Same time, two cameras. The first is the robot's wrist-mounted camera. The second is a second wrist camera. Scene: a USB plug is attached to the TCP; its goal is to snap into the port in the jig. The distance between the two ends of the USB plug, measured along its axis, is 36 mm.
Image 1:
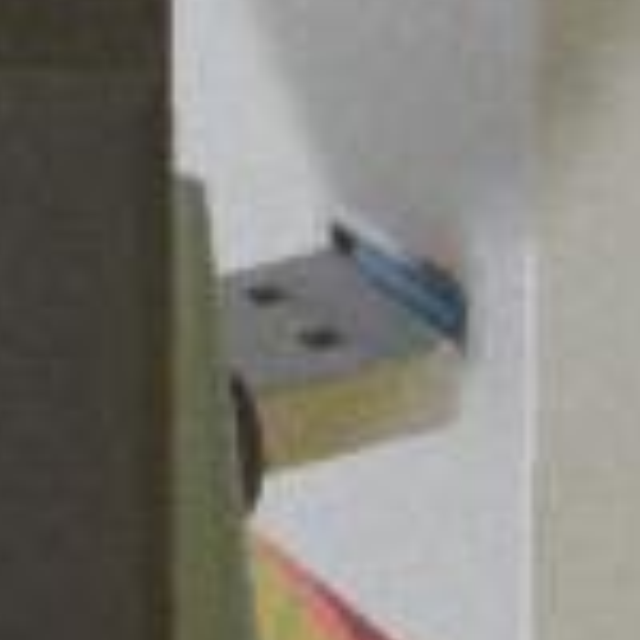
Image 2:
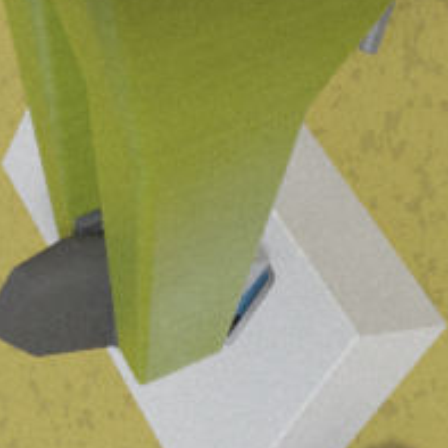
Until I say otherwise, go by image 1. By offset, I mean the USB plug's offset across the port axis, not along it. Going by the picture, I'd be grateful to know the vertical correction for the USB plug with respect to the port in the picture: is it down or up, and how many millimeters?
Up, 1 mm
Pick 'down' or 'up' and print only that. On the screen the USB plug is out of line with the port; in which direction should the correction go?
up
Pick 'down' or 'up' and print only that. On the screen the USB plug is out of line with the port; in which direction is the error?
down
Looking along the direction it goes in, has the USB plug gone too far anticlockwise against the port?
No
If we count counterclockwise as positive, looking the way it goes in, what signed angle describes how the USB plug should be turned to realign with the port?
3°
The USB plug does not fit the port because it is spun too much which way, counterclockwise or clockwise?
clockwise
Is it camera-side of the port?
Yes.
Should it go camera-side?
No.
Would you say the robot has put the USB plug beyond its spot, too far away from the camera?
No
